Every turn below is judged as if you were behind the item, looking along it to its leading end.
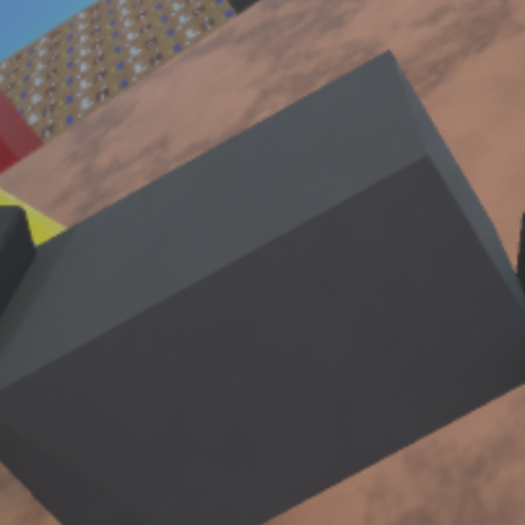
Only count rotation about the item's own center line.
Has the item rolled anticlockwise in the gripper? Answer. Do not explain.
Yes
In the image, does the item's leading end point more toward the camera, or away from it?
Away
